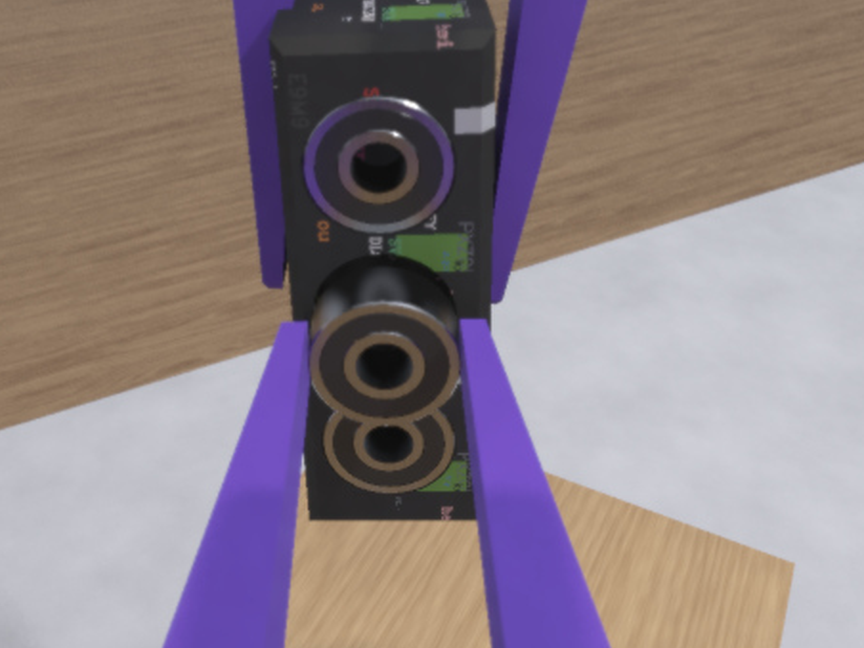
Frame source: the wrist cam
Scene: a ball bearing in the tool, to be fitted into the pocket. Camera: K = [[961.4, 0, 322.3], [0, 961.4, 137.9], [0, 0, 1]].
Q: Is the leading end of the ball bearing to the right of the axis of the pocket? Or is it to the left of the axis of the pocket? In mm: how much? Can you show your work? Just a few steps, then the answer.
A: Leading end at (384, 328), pocket at (383, 315)
Gap along the axis ≈ 3.8 mm
Pushed straight in, it lands at (383, 315)
Its miss has a component of 0.0 px left
Scale that way ≈ 5.59 px/mm
Offset = 0.0 / 5.59 = 0.0 mm
So: 0.0 mm
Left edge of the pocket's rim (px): (311, 315)
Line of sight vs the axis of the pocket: 35 deg
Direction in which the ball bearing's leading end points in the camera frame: [0.05, -0.42, 0.91]
